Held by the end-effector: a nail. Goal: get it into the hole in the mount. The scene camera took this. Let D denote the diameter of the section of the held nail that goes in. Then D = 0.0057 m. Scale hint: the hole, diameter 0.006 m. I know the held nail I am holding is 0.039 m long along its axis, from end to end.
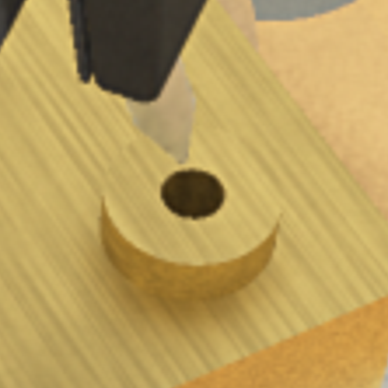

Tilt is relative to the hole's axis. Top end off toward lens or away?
toward

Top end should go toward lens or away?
away

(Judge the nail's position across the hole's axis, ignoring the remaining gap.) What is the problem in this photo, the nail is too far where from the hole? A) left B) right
A

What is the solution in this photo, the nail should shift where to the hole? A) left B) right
B

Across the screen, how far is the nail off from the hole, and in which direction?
1 mm to the left

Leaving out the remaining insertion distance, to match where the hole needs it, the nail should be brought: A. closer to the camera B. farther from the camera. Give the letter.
B

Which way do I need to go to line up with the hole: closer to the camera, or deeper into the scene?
Deeper into the scene.

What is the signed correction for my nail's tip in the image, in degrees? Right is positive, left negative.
-15°
